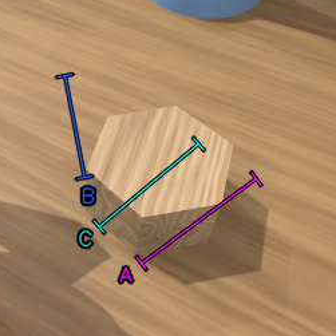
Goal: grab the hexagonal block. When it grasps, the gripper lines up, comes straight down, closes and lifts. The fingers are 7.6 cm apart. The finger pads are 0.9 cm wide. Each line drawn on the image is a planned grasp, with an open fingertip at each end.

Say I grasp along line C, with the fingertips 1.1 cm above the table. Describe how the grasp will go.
It's held firmly, and lifts cleanly.
